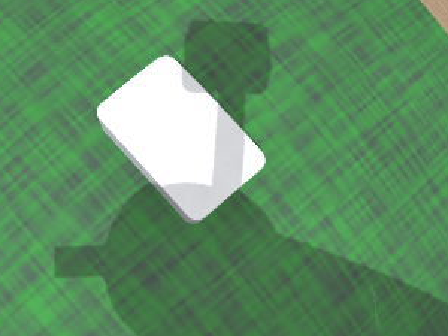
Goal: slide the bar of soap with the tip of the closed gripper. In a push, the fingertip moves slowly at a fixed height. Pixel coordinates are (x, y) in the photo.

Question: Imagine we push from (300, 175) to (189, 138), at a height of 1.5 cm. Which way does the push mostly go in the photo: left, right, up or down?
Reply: left

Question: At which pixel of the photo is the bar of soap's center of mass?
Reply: (179, 139)

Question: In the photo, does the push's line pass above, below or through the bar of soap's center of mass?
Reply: Through it

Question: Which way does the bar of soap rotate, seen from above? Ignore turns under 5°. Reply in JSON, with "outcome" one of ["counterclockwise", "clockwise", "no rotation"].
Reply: {"outcome": "no rotation"}
